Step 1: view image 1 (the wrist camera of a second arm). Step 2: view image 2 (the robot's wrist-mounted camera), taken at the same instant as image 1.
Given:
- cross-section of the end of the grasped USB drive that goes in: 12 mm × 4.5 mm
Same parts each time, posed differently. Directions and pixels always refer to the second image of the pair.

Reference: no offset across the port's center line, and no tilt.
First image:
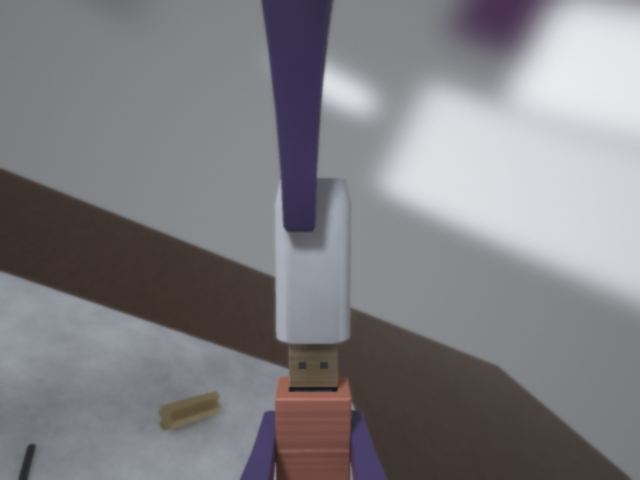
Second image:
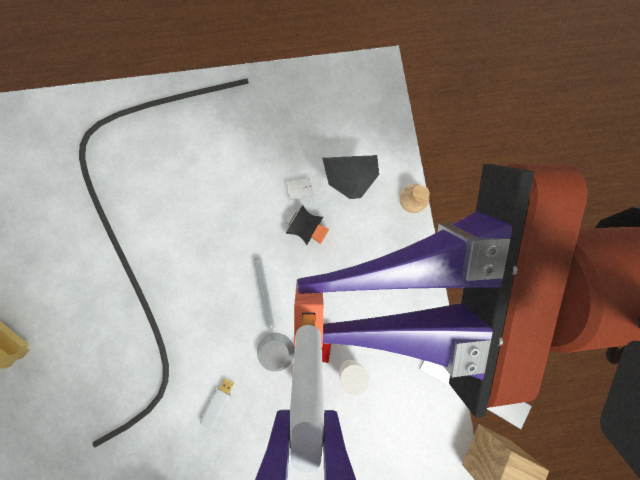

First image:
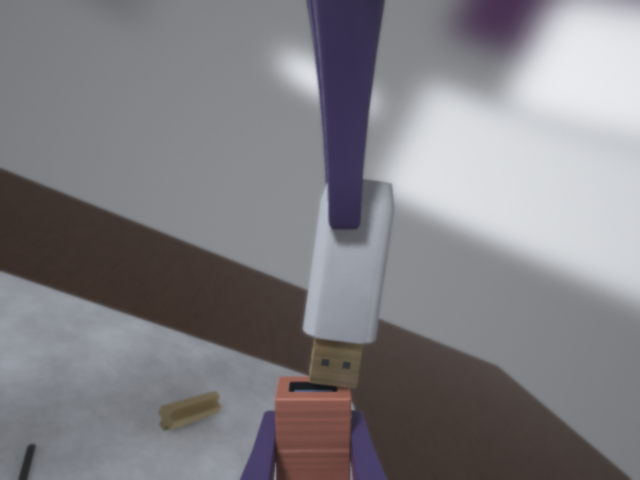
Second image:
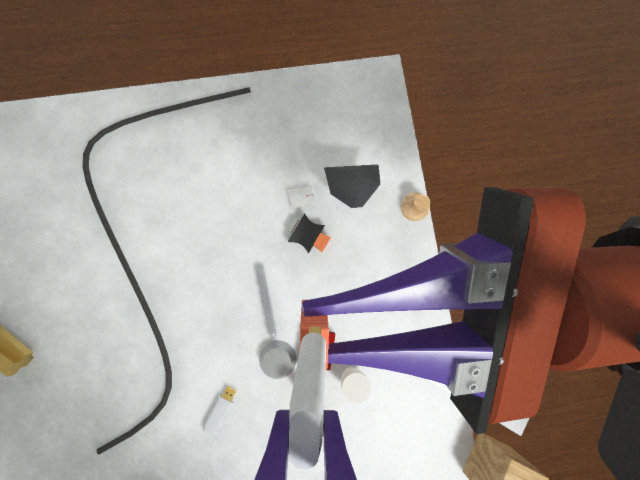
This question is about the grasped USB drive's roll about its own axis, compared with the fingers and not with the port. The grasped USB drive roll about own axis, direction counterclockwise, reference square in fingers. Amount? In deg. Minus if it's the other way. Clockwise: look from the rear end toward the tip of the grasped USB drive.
0

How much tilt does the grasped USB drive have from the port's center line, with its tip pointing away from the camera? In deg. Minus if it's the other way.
+8

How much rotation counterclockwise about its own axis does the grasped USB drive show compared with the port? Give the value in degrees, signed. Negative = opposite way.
0

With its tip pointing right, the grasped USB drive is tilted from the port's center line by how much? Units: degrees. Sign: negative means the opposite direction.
+3

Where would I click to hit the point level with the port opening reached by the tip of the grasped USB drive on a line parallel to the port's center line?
(315, 339)

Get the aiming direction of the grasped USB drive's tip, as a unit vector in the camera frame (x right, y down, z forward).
[0.04, -0.16, 0.99]

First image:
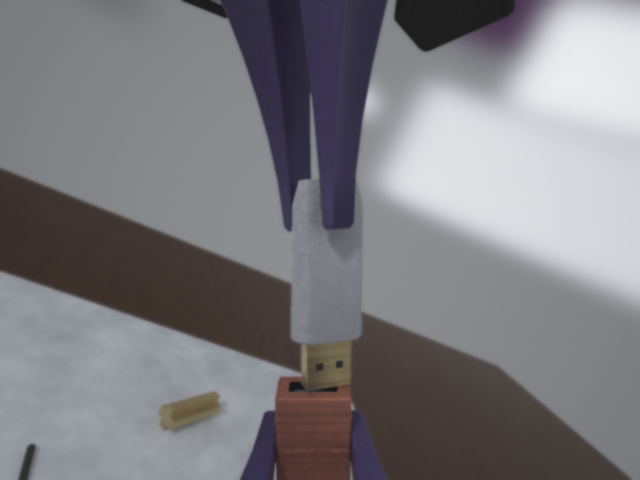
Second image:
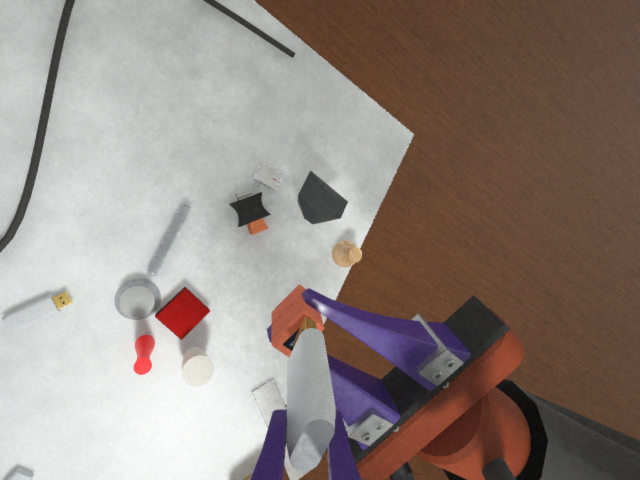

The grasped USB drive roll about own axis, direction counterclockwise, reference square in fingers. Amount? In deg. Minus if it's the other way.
-22

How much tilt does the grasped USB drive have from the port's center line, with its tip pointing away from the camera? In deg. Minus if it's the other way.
+4

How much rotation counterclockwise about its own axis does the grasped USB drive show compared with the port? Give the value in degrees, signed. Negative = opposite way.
+20

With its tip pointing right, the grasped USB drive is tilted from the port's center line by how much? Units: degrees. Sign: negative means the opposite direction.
+3

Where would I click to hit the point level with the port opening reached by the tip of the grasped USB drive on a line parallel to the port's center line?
(304, 331)

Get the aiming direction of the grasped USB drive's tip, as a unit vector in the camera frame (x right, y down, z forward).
[-0.07, -0.26, 0.96]
